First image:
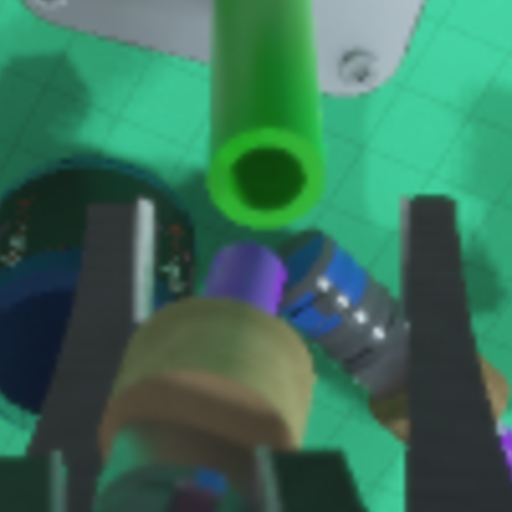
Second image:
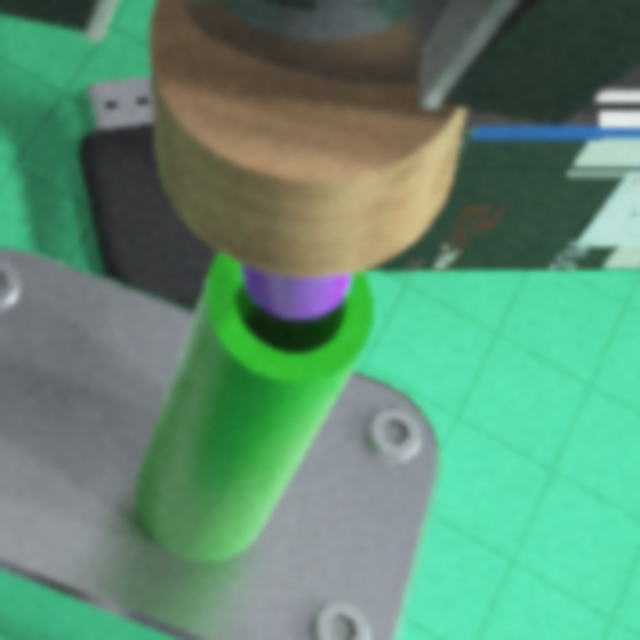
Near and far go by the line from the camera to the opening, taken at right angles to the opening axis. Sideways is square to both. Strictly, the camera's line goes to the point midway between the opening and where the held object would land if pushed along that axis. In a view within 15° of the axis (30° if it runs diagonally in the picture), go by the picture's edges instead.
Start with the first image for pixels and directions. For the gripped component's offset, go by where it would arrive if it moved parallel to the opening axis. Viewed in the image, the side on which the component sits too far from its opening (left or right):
Left

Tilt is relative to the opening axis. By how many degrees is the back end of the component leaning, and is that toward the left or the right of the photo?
9°, toward the left.

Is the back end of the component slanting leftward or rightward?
It slants leftward.

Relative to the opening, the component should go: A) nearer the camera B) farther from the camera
A

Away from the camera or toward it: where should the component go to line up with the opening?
Toward it
